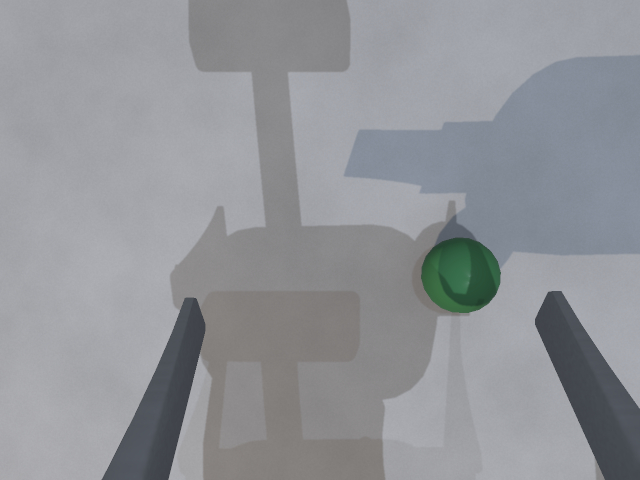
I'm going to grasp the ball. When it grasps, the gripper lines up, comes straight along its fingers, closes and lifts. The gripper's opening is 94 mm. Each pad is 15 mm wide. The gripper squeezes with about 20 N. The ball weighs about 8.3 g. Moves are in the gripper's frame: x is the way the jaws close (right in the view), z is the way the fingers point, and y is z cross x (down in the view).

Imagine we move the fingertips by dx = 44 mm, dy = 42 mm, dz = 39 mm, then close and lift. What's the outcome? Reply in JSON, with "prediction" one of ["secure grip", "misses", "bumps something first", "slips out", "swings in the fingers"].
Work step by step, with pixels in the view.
Open fingertips: (349, 298) and (582, 293)
Their height above the table: 11 mm
Way in: clear.
The fingers overlap it by 12 mm from their tips.
Width at the pads: 27 mm
Once gripped, the pads press on it about 20° from head-on.
Weight: about 8.3 g
Center of mass: (459, 275)
The pads can hold that.
Answer: {"prediction": "secure grip"}

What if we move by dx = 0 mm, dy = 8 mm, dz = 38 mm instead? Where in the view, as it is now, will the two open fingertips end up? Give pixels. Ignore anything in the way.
(228, 241) and (493, 235)

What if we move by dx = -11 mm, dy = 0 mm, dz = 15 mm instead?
(175, 273) and (485, 267)
